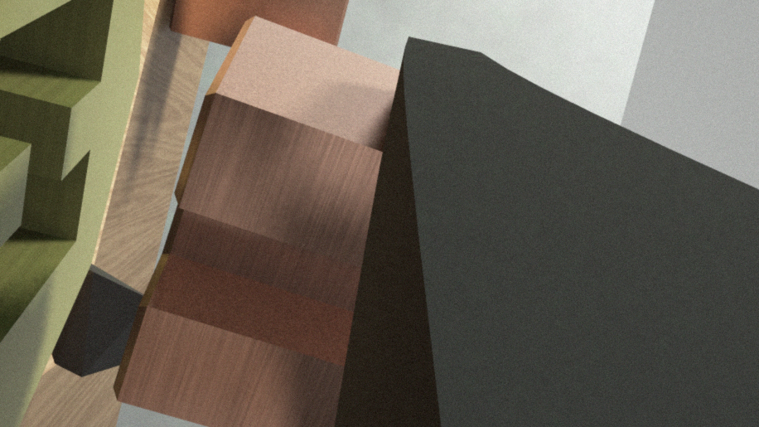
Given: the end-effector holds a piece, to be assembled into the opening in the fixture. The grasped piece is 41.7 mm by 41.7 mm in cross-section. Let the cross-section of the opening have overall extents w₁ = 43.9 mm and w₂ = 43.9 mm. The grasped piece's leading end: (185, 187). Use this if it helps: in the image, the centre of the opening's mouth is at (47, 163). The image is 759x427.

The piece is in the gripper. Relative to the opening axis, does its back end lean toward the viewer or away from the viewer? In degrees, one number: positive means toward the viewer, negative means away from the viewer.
-3.8

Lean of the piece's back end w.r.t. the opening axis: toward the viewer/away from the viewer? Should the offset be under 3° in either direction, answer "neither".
away

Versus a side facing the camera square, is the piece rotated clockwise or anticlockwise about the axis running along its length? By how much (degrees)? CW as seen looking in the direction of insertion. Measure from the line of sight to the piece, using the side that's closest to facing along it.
anticlockwise, 23.9°

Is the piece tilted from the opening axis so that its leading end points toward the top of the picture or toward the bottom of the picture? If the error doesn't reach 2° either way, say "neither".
up

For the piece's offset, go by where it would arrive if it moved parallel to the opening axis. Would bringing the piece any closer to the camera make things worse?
No

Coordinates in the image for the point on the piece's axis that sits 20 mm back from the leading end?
(324, 234)

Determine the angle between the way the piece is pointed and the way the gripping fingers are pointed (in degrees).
92.6°

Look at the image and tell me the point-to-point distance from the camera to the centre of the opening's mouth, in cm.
12.8 cm

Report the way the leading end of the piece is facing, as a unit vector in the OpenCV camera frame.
[-0.93, -0.32, -0.19]

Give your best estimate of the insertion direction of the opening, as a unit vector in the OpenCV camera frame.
[-0.96, -0.24, -0.12]

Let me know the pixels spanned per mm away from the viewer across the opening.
2.0

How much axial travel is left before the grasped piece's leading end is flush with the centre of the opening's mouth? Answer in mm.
17.9 mm

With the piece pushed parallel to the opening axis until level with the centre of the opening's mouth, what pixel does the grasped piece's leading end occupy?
(51, 154)

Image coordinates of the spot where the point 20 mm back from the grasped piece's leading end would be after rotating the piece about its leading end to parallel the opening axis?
(328, 223)
